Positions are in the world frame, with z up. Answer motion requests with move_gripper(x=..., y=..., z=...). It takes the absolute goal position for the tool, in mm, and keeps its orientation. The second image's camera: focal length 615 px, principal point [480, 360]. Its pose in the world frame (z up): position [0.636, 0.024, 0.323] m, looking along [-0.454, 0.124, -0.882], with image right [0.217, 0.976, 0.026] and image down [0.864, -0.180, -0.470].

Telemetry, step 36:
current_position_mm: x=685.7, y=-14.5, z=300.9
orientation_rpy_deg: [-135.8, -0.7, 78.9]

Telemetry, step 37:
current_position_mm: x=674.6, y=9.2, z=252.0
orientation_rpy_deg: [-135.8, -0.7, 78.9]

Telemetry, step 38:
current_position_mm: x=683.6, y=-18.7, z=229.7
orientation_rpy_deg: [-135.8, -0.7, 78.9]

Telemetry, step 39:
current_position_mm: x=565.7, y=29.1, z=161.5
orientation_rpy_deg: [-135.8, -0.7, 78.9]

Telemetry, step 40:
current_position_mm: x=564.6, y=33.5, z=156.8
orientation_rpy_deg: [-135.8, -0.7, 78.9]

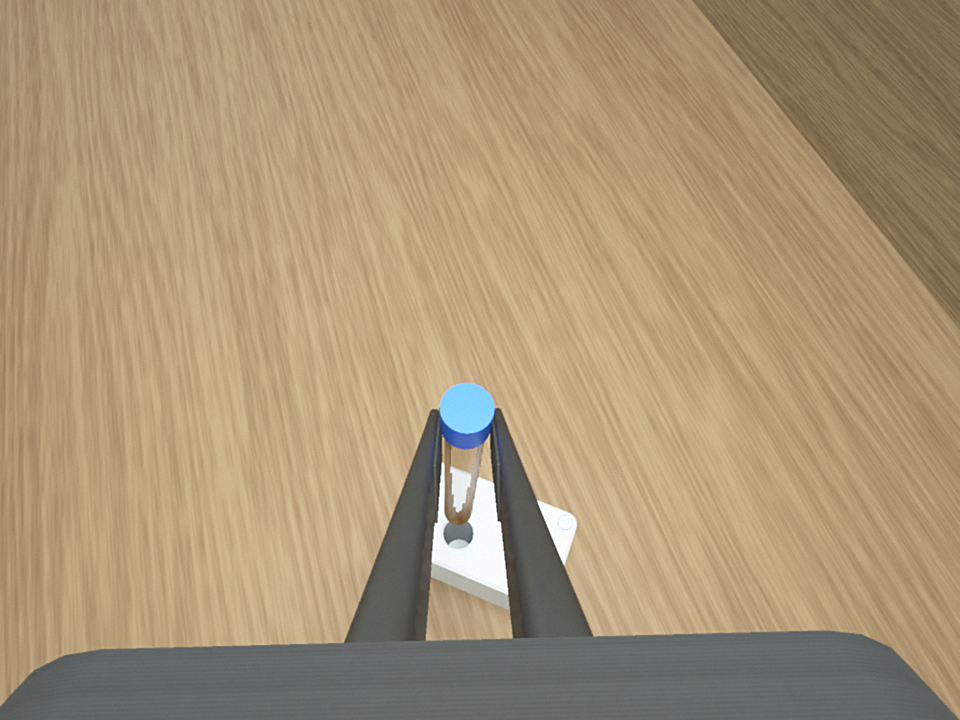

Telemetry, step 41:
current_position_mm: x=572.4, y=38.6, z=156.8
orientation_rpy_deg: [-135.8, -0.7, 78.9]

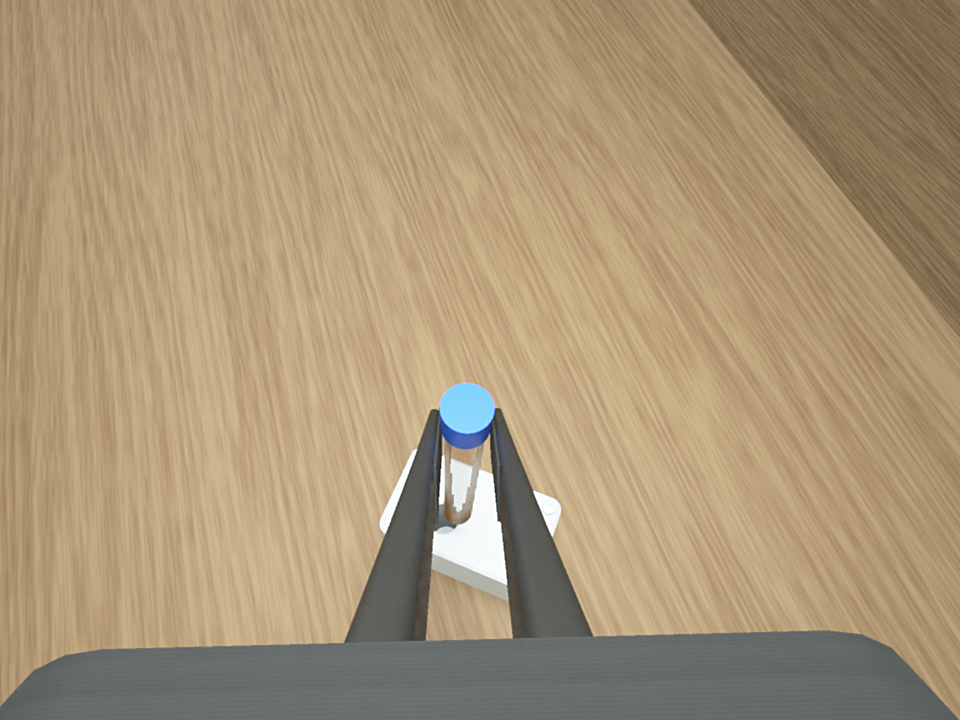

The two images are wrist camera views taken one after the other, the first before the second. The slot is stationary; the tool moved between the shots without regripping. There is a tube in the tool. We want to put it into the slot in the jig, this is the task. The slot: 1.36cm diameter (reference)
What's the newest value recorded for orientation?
[-135.8, -0.7, 78.9]
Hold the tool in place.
move_gripper(x=572.4, y=38.6, z=156.8)
